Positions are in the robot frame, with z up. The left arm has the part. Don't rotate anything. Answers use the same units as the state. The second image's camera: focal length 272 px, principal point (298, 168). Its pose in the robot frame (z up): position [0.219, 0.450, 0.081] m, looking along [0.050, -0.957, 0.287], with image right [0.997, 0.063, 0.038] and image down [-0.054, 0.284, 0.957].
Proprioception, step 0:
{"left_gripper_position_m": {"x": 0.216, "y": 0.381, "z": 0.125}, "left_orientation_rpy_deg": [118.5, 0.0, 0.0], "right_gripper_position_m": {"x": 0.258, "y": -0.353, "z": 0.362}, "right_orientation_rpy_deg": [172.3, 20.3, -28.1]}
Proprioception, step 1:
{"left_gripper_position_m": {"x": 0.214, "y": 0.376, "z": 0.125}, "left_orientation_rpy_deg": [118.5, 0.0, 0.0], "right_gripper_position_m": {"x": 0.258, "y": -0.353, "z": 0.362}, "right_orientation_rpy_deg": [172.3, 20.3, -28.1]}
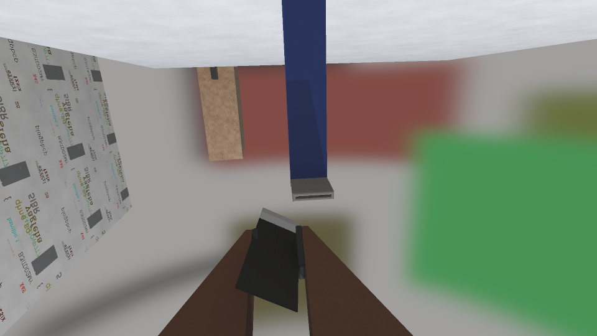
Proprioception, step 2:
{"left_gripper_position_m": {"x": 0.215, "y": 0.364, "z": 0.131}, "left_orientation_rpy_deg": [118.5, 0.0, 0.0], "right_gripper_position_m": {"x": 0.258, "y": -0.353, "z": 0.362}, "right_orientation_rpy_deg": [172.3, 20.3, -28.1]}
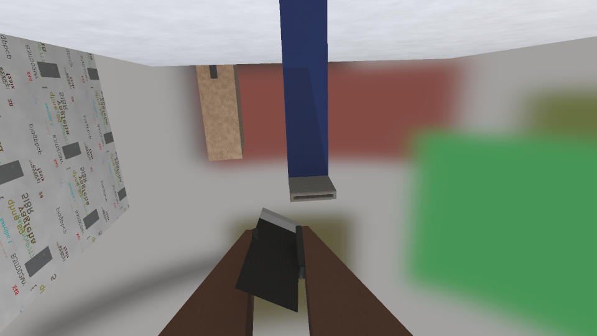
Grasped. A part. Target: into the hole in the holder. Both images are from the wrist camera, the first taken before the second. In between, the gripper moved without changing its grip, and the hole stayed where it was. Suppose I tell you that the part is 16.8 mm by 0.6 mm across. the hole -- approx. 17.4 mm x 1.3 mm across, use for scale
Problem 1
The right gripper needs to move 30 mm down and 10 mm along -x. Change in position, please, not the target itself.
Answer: {"x": -0.010, "y": 0.000, "z": -0.030}
